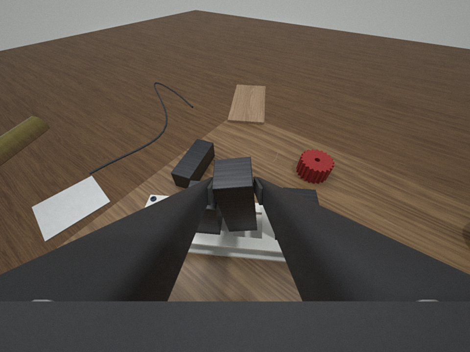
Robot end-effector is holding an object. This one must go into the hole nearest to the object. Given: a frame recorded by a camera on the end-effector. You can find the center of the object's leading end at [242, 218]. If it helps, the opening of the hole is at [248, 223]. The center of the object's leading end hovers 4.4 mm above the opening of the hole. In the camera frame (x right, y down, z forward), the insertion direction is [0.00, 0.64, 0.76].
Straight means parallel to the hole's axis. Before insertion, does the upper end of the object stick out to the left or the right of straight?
left
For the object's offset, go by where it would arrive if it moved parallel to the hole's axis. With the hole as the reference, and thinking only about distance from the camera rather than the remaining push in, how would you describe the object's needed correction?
Closer to the camera
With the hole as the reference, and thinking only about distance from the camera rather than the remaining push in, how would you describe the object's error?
Further from the camera than the target
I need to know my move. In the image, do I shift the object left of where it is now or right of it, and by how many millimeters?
Right of it, 5.3 mm
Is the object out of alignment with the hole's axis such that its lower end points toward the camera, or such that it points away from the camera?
away
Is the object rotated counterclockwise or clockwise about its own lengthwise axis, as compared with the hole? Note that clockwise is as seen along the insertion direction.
counterclockwise
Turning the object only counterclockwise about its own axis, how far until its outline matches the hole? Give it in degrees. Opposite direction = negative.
-5.3
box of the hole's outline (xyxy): [232, 210, 262, 238]
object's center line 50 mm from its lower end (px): [235, 188]
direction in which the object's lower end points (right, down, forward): [0.13, 0.62, 0.78]
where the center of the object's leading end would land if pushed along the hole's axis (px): [242, 220]
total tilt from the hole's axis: 7.9°
